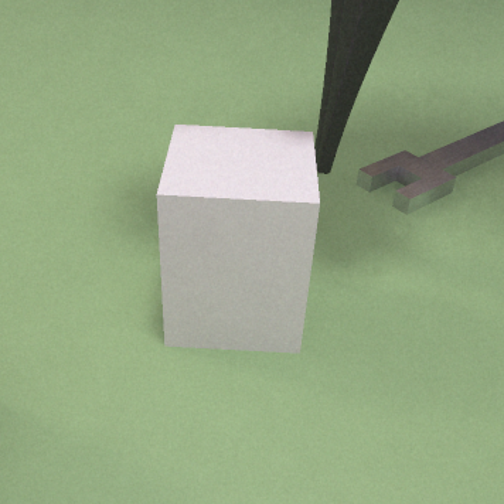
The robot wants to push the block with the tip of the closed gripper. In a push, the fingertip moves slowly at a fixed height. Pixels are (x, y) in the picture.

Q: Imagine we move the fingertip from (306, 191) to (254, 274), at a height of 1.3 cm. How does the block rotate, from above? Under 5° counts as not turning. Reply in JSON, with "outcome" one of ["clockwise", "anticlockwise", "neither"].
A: {"outcome": "clockwise"}
